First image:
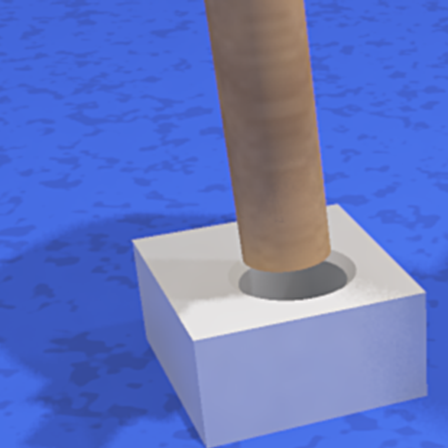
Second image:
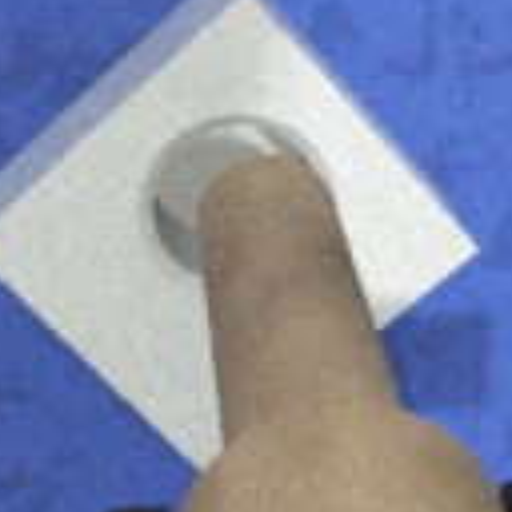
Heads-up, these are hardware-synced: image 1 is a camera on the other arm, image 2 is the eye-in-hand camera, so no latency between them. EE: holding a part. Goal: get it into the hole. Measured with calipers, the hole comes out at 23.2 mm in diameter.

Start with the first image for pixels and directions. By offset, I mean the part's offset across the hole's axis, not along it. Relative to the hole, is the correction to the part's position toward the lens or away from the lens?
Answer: Away from the lens
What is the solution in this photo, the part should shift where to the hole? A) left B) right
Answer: B
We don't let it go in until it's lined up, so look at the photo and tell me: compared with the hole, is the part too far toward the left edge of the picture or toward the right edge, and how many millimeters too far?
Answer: Toward the left edge, 0.9 mm
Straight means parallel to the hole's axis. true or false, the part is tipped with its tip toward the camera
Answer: true
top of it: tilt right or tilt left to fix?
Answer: right
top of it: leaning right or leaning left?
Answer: left
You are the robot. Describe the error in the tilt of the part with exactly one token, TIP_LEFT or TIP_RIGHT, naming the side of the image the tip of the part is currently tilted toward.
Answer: TIP_RIGHT
